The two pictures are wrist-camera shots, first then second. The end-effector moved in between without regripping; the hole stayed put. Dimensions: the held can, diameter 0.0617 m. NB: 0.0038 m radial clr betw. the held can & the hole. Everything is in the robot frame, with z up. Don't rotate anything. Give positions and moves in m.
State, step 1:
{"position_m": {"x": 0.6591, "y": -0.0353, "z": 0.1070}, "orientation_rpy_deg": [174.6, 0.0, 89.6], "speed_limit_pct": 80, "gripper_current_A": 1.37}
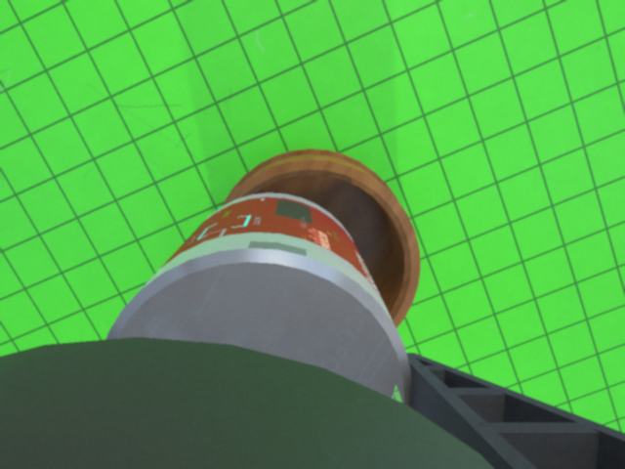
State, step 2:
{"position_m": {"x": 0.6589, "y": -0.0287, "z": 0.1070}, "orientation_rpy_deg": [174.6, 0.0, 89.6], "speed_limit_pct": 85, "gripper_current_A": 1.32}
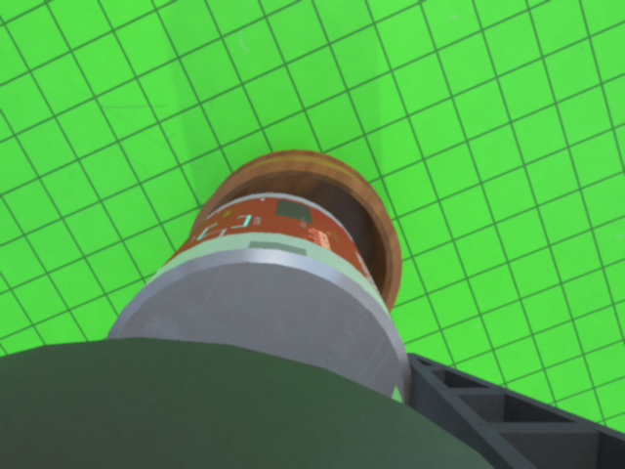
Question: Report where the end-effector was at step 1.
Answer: {"x": 0.6591, "y": -0.0353, "z": 0.1070}
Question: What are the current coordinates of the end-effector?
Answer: {"x": 0.6589, "y": -0.0287, "z": 0.1070}
